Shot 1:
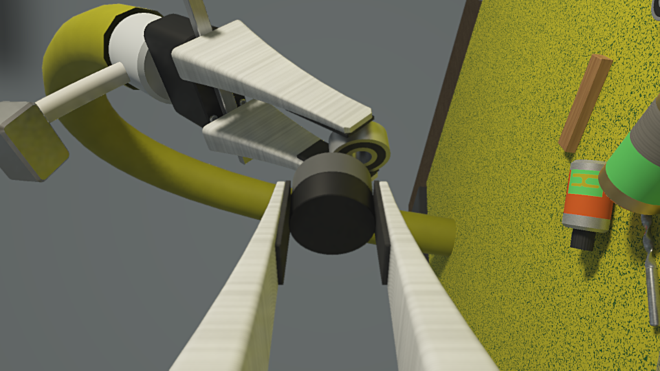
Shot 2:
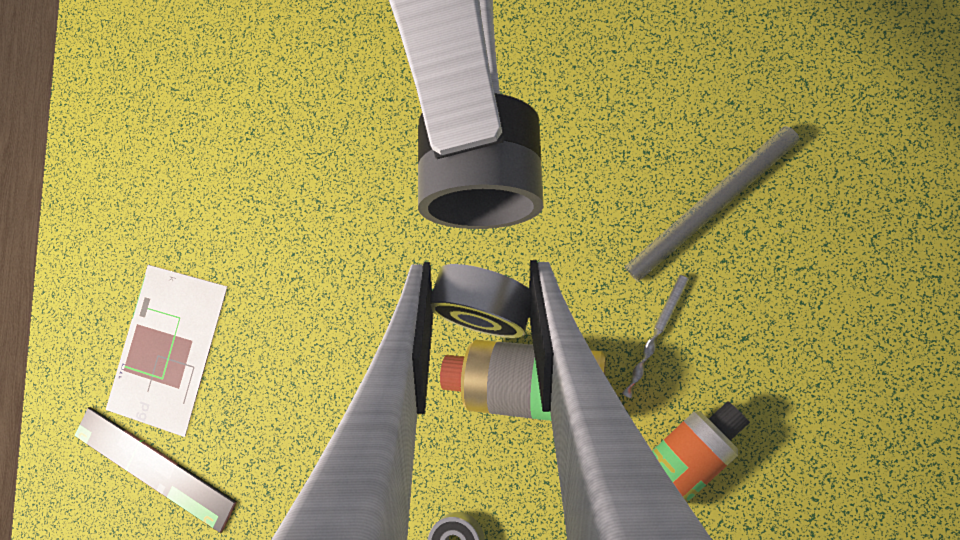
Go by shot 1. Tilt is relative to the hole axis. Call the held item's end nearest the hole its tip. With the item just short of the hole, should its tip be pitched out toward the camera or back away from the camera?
Out toward the camera
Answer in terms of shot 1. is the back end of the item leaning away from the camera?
no
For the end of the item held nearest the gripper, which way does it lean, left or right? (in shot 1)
left
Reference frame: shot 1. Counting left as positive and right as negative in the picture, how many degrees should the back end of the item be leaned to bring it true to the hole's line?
-4°
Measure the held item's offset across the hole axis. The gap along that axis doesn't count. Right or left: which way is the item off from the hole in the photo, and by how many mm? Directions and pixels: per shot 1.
Right, 12.3 mm
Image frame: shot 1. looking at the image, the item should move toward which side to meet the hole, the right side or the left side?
the left side
